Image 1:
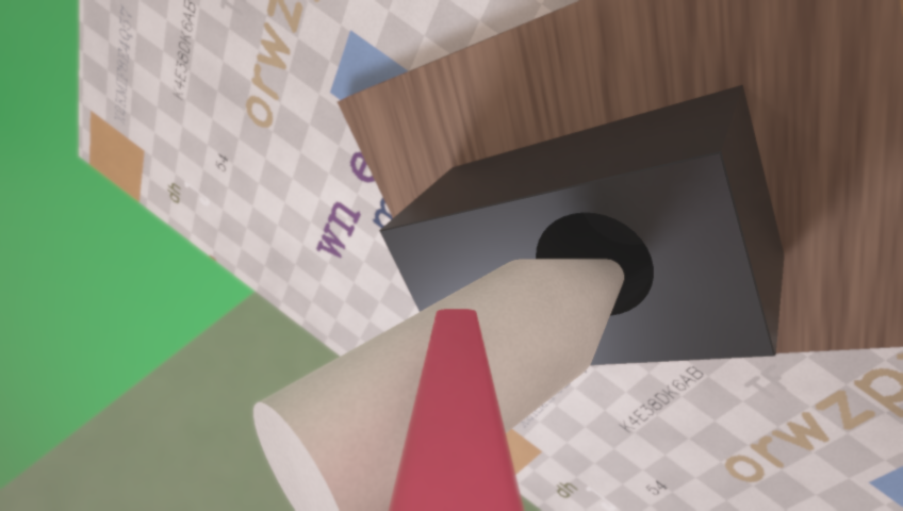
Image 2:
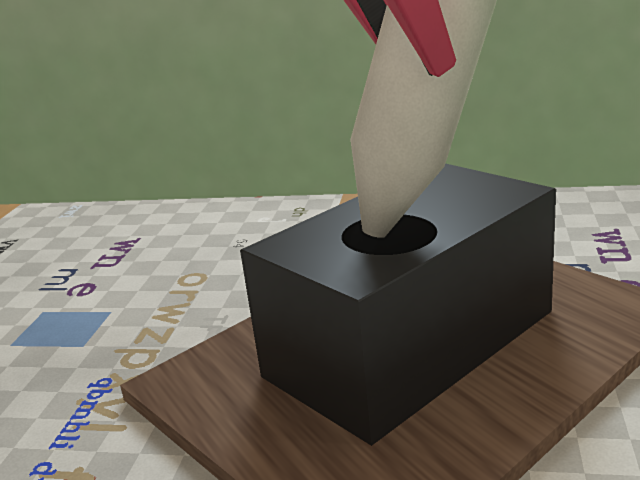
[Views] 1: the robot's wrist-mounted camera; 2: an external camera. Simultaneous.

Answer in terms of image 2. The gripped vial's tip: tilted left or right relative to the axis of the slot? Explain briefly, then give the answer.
Tip at (373, 233)
50 mm back along its center line: (421, 70)
If it were straight, that would be at (360, 68)
The difference has a component of 61.2 px right
At about 3.61 px/mm, that's 61.2 / 3.61 = 17.0 mm
Its tail end leans asin(17.0 / 50) = 20° that way, so its tip points left
=> left
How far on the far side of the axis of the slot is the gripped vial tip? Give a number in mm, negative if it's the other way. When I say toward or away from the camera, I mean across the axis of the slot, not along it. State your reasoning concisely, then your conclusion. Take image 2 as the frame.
Image 2: tip at (373, 233), slot at (389, 233)
Image 1: tip at (611, 273), slot at (592, 266)
Let g be the gap along the axis, d the offset away from image 2's camera, and s the offset to the right in image 2
s ≈ -4.6 mm
In image 2 it looks 0.4 mm out along the axis: 0.91 g + 0.42 d = 0.4
In image 1 it looks -0.6 mm out along the axis: 0.57 g + 0.82 d - 0.04 s = -0.6
Solving: g = 1.3 mm, d = -1.9 mm
=> -1.9
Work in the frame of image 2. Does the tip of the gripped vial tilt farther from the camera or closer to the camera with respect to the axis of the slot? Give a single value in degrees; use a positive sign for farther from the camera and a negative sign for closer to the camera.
-8
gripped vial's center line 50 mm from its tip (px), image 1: (458, 374)
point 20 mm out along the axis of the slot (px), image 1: (567, 311)
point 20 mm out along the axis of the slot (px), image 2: (384, 172)
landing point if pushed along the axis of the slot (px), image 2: (374, 237)
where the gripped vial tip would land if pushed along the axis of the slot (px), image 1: (612, 270)
